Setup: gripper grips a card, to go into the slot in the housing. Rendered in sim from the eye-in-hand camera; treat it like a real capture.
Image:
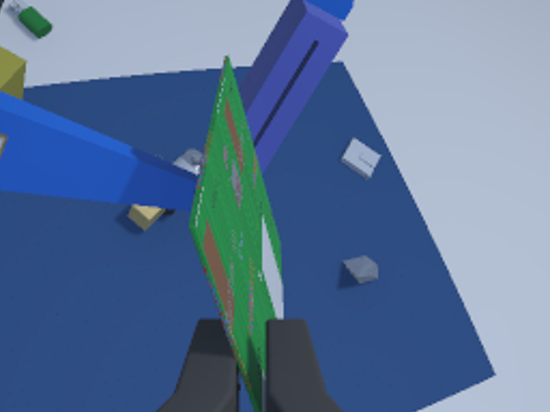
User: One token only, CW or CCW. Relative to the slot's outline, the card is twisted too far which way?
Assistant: CCW
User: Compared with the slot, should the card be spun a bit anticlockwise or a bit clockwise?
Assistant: clockwise
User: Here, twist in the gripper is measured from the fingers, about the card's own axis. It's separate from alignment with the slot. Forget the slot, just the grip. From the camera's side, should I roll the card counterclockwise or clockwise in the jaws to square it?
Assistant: clockwise
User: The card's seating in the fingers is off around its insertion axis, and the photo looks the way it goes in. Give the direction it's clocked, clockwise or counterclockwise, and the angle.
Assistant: counterclockwise, 14°
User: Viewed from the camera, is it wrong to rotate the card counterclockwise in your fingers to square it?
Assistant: Yes
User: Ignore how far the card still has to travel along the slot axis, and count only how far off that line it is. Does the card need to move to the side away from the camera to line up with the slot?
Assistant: No
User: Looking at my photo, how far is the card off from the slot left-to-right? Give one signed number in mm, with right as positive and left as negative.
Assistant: -3 mm
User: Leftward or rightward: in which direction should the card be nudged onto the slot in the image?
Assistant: Rightward
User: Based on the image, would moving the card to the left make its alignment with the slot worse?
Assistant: Yes
